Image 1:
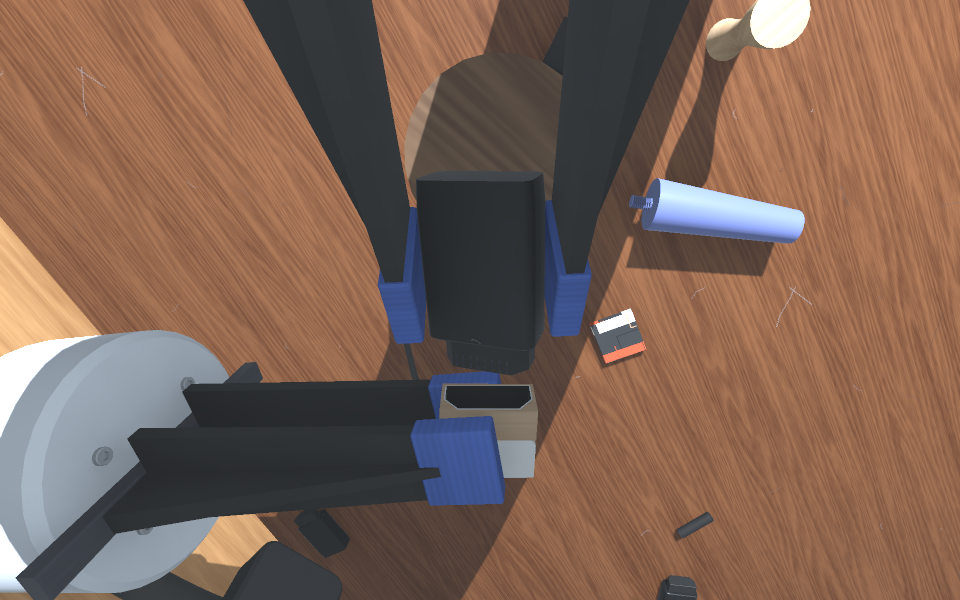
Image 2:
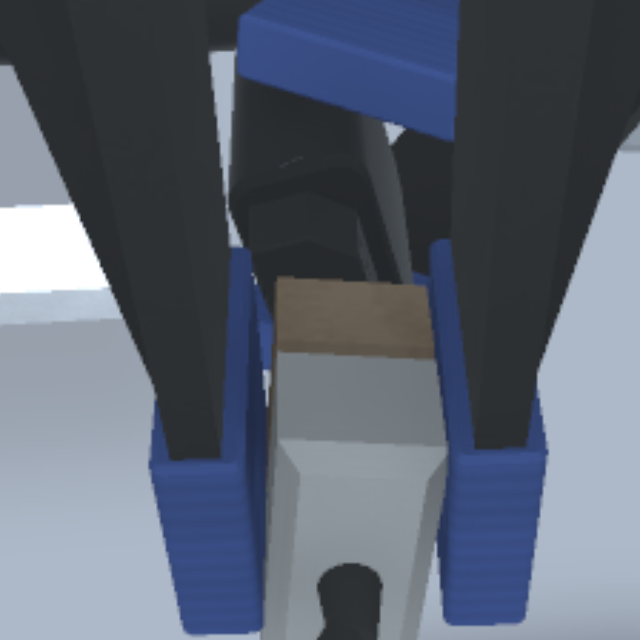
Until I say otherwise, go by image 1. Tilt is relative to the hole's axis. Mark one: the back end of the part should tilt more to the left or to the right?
right

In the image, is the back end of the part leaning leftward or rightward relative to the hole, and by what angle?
Leftward, 3°

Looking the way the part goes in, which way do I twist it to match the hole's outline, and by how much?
Counterclockwise, 21°

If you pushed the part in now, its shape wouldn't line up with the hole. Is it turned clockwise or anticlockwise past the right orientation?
It's turned clockwise past it.
